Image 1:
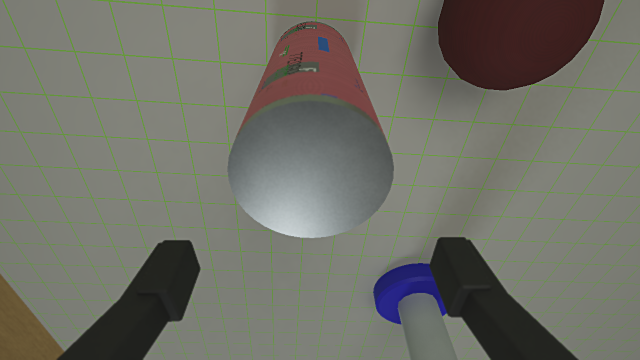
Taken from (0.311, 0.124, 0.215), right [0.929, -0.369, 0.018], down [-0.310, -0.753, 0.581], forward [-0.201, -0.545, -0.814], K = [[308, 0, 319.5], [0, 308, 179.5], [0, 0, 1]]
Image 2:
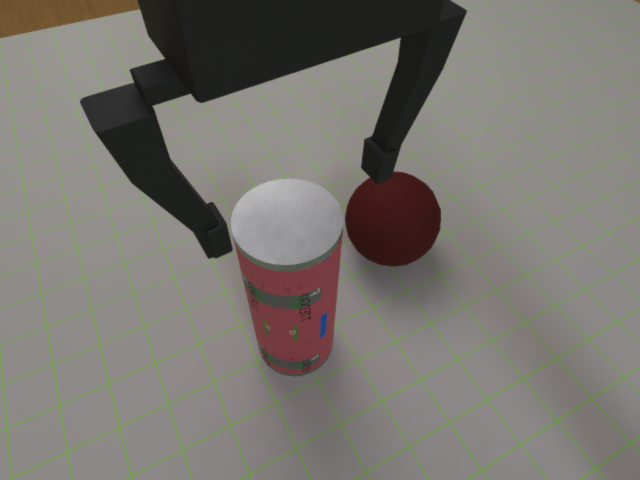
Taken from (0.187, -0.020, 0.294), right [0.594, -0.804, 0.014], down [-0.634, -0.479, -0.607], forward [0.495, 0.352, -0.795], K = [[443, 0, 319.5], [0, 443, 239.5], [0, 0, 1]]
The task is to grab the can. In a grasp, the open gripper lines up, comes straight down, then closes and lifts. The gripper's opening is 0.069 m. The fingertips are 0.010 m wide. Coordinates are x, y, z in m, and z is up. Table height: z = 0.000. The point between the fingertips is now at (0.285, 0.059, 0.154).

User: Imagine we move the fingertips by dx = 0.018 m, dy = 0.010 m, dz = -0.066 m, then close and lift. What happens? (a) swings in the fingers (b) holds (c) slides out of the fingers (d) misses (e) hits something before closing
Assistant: e

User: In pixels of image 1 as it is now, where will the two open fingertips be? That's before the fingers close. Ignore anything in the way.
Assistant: (265, 111) and (422, 110)

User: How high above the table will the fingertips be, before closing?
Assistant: 0.088 m
